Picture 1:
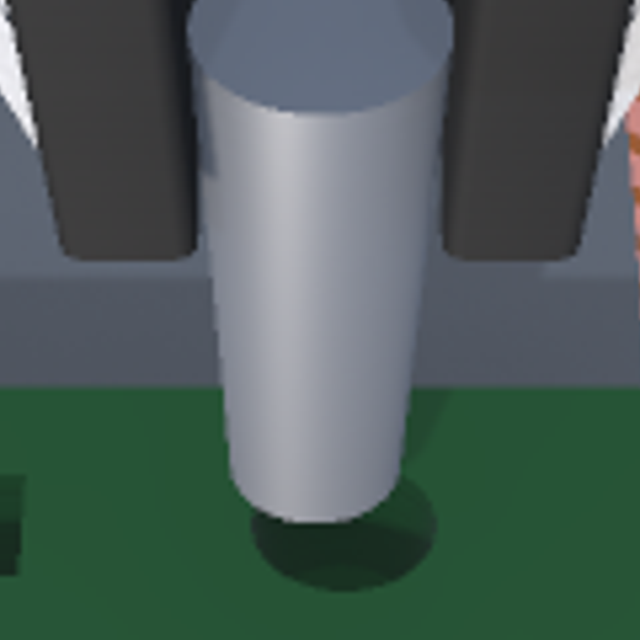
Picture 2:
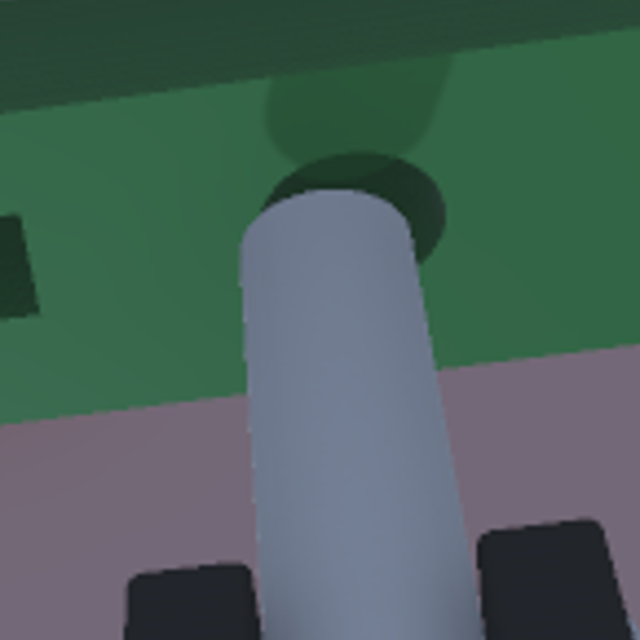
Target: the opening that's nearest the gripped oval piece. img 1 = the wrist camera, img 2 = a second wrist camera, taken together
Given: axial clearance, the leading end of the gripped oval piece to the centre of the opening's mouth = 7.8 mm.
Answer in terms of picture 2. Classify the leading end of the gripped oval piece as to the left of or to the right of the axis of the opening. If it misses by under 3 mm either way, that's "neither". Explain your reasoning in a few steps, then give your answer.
Tip at [325, 248], opening at [352, 222]
Gap along the axis ≈ 7.8 mm
Pushed straight in, it lands at [321, 206]
Its miss has a component of 29.1 px to the left
Scale that way ≈ 12.72 px/mm
Offset = 29.1 / 12.72 = 2.3 mm
=> neither
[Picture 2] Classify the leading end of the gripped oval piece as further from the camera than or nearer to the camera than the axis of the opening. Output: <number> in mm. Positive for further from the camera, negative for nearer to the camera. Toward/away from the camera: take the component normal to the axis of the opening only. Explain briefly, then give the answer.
Picture 2: tip at [325, 248], opening at [352, 222]
Picture 1: tip at [315, 463], opening at [343, 524]
Let g be the gap along the axis, d the offset away from picture 2's camera, and s the offset to the right in picture 2
s ≈ -2.3 mm
In picture 2 it looks 1.6 mm out along the axis: 0.4 g + 0.92 d + 0.01 s = 1.6
In picture 1 it looks 4.6 mm out along the axis: 0.41 g - 0.91 d + 0.03 s = 4.6
Solving: g = 7.8 mm, d = -1.6 mm
=> -1.6
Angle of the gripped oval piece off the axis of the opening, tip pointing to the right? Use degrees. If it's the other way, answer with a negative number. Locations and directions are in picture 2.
0
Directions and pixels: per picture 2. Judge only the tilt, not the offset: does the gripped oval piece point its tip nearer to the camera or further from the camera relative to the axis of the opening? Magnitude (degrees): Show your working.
If it were straight, the gripped oval piece would be seen about 24° from end-on
It's seen about 29° from end-on
Its back end leans 29 - 24 = 5° further from the camera, so its tip points nearer to the camera
=> nearer, 5 degrees
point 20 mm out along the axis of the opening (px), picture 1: [347, 410]
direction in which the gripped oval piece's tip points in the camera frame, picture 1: [-0.01, 0.37, 0.93]
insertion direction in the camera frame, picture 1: [0.00, 0.45, 0.89]
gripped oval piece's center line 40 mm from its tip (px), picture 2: [364, 566]
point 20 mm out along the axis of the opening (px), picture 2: [367, 336]
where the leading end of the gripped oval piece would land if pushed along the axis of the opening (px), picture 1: [315, 505]
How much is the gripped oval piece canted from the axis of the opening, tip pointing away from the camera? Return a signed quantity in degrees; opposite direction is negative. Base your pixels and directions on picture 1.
5
